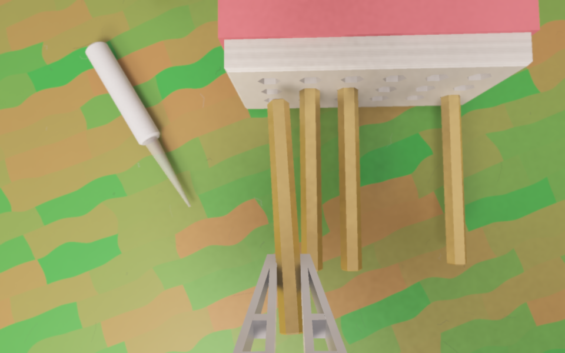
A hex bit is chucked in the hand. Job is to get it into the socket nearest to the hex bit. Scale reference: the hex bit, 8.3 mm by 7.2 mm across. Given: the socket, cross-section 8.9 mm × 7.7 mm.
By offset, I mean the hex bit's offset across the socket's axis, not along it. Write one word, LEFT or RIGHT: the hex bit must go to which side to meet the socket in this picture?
LEFT

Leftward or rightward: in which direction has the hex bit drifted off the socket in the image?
Rightward

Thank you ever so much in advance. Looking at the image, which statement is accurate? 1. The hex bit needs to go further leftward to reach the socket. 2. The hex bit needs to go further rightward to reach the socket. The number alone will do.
1

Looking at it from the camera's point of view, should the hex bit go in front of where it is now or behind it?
front

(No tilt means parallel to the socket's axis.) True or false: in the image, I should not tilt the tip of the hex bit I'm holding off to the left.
True

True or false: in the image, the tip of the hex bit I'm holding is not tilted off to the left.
False

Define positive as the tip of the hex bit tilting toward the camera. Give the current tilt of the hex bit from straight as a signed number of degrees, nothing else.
-12.4

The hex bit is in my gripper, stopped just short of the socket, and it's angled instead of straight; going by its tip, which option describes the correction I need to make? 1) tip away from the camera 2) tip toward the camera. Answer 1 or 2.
2
